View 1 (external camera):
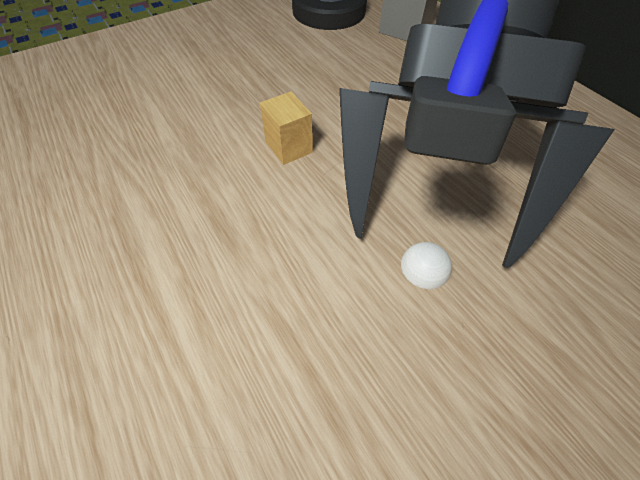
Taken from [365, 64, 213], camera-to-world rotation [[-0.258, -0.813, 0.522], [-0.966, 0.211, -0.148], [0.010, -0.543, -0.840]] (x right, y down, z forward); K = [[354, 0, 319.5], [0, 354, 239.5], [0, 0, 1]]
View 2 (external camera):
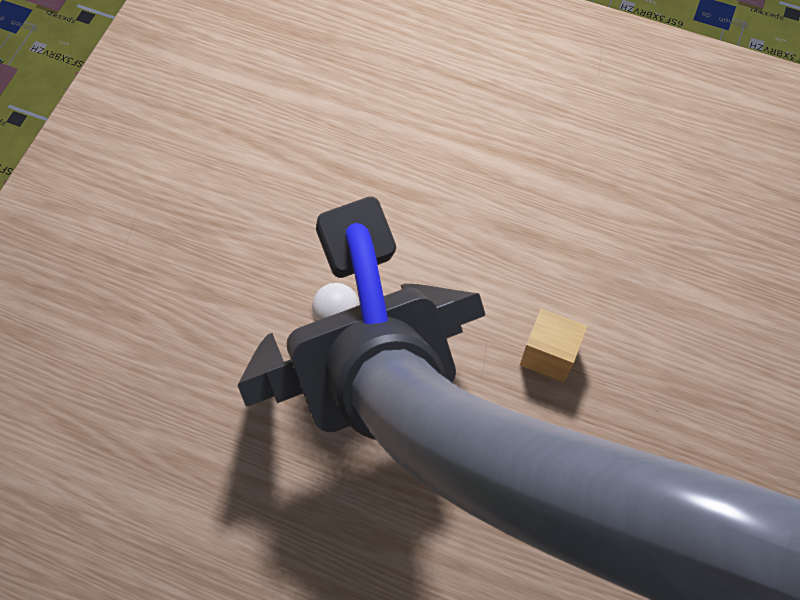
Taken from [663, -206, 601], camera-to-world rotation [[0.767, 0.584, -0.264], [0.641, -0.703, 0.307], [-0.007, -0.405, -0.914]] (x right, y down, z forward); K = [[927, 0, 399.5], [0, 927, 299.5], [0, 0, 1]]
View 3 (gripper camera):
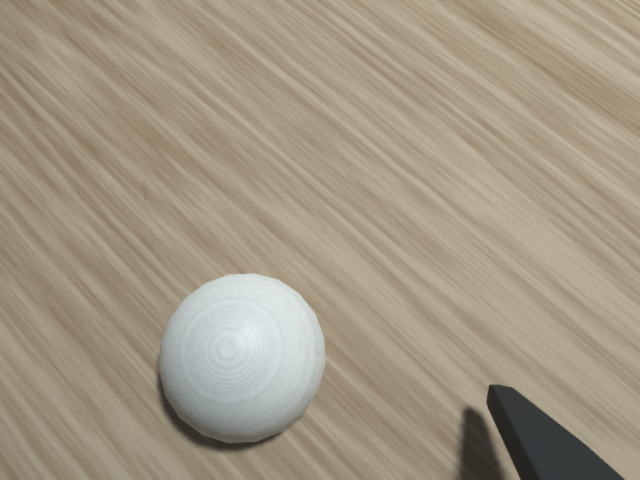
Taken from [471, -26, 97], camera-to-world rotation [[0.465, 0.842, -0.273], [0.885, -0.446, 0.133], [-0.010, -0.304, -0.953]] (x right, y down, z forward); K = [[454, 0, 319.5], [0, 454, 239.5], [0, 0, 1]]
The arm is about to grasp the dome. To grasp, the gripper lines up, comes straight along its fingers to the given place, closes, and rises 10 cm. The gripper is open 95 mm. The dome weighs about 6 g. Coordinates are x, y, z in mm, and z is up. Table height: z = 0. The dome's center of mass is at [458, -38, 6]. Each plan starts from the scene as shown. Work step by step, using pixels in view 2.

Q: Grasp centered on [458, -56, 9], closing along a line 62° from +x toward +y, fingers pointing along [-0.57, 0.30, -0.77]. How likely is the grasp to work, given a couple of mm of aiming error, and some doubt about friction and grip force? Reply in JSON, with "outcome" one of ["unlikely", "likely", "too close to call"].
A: Open fingertips: [252, 345] and [381, 297]
Their height above the table: 9 mm
Way in: clear.
The fingers overlap it by 5 mm from their tips.
They only catch its edge, so the first finger pushes it aside.
Answer: {"outcome": "unlikely"}

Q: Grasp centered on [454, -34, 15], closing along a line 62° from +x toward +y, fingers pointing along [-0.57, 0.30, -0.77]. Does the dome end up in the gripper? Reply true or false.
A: Open fingertips: [269, 315] and [397, 268]
Their height above the table: 15 mm
Way in: clear.
The fingers overlap it by 5 mm from their tips.
They meet a corner or a slope.
That's too steep for friction to hold.
Answer: false
